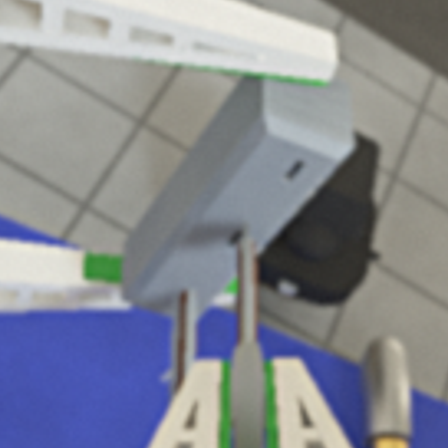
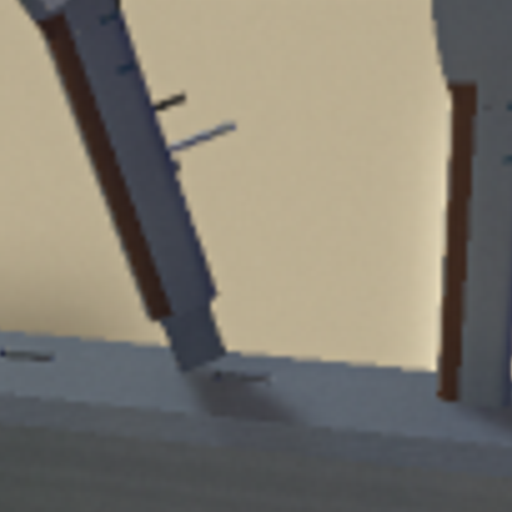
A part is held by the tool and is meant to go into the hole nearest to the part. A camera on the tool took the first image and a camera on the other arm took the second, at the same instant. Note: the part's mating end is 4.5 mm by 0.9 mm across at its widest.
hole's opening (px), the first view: (234, 240)
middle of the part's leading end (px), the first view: (246, 232)
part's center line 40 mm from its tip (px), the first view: (248, 396)
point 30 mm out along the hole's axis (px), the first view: (233, 388)
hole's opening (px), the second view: (242, 376)
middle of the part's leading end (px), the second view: (202, 362)
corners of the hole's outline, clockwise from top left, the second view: (218, 371), (270, 376), (267, 381), (215, 376)
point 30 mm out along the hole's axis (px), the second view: (236, 31)
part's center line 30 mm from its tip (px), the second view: (88, 41)
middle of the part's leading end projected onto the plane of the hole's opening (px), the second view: (203, 370)
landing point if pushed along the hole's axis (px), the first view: (246, 229)
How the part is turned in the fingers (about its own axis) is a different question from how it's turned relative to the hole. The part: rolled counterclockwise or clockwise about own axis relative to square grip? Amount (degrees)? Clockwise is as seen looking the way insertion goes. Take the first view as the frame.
Unclear from this view: probably between 6.0° clockwise and 25.0° counterclockwise. A closer look or another angle would help.
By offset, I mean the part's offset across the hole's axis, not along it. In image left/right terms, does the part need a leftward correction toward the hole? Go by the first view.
Yes
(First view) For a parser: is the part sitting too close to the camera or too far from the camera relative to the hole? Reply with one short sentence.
It is too close to the camera.
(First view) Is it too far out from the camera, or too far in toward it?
Too far in toward the camera, 3 mm.
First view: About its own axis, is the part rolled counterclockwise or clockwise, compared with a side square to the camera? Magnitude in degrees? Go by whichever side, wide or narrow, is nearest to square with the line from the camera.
Can't tell exactly from this view: probably between 30.0° clockwise and 19.0° counterclockwise. I'd look again from closer, or from another side.
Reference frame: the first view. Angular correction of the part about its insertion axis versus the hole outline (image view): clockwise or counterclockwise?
clockwise
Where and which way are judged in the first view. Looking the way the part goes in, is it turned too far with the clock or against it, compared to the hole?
Against it
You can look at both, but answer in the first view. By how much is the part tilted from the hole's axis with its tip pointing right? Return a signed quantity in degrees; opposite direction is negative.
-0.1
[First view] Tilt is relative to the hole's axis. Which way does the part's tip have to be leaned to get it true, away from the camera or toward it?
Toward
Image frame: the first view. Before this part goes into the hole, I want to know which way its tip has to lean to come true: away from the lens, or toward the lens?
Toward the lens
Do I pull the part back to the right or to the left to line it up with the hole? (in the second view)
right
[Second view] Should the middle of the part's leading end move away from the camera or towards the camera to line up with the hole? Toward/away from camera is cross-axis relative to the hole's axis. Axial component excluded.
towards
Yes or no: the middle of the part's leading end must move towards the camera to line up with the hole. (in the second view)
yes
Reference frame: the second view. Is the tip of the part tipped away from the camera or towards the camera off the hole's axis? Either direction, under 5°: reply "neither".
neither
